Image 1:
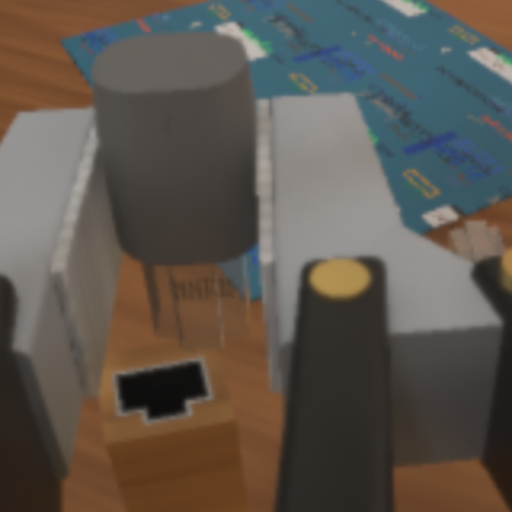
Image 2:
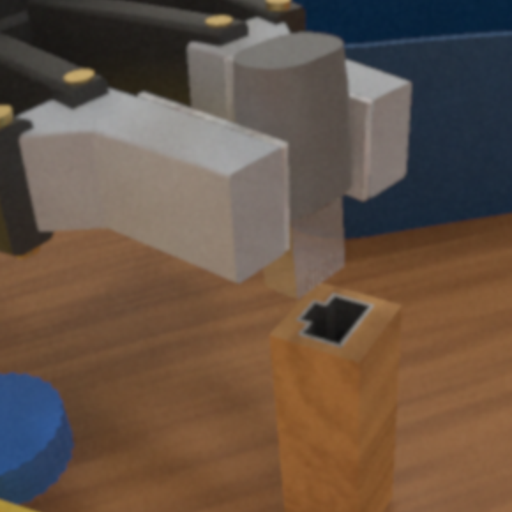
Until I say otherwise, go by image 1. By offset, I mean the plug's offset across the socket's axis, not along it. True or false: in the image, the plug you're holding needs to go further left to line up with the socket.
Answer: True
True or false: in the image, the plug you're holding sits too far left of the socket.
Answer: False
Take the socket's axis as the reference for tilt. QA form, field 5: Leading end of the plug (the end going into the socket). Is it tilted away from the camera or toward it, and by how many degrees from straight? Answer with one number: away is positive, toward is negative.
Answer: 2°
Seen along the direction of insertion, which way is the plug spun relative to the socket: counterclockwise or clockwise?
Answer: It's spun clockwise.
